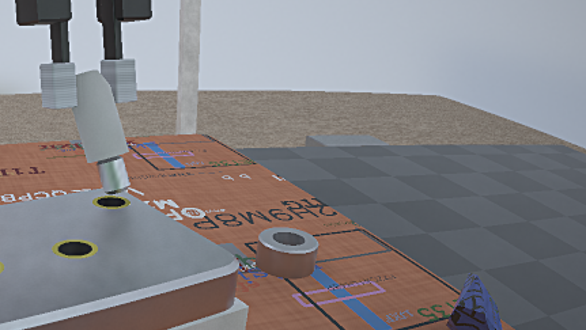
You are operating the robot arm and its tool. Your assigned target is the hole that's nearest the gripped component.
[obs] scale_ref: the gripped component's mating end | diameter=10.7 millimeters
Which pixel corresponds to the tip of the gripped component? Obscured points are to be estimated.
[118, 192]
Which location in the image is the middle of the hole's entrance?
[111, 202]
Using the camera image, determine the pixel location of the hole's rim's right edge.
[125, 202]
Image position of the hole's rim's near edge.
[111, 207]
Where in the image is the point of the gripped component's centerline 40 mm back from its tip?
[89, 92]
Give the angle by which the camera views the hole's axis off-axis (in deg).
69.7°
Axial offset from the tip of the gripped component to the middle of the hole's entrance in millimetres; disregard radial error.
3.8 mm
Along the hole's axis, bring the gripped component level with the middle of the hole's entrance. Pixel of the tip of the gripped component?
[117, 201]
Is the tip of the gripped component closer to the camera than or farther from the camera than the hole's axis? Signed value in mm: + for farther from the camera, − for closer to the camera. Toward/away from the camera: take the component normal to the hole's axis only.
1.1
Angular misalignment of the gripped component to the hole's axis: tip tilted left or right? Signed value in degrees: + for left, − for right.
-17.0
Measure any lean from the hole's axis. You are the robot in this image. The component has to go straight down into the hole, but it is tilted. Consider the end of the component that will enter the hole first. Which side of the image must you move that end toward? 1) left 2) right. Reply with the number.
1
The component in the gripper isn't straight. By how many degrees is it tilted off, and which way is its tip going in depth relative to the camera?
12.8°, tip toward the camera
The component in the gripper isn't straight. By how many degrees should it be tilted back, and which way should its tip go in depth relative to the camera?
12.8°, tip away from the camera
